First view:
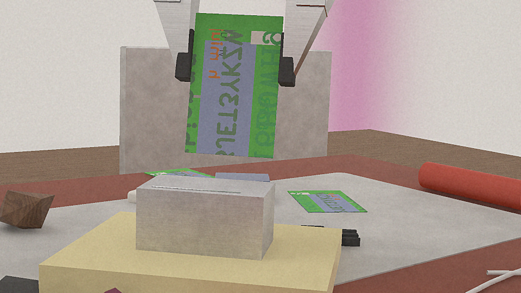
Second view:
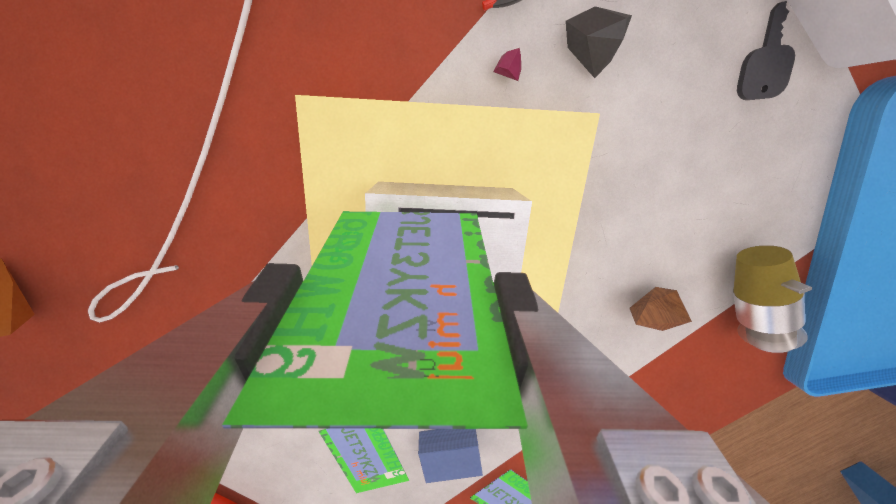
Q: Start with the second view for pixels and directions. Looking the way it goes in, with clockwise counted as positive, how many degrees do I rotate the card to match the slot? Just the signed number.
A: +2

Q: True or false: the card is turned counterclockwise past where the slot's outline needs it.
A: True

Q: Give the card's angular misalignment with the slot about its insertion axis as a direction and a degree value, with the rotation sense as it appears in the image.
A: anticlockwise 2 deg

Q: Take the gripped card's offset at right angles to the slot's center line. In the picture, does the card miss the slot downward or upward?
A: It misses upward in the picture.

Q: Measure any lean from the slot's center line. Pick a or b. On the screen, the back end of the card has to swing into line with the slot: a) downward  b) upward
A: b

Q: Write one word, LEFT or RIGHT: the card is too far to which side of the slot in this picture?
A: LEFT

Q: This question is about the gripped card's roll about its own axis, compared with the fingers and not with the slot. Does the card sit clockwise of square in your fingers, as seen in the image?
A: No
